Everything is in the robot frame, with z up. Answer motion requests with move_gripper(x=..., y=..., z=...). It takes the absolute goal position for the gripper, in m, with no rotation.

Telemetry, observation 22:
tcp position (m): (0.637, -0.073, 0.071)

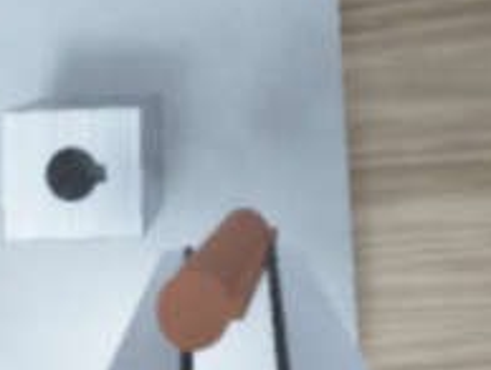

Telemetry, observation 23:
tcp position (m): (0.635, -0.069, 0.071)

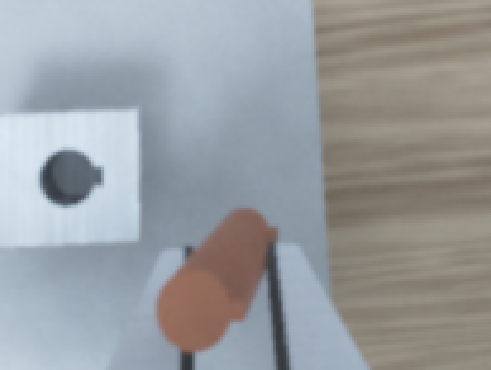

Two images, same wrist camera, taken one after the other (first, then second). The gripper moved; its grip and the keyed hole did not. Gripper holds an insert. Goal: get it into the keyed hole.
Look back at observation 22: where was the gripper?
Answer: (0.637, -0.073, 0.071)
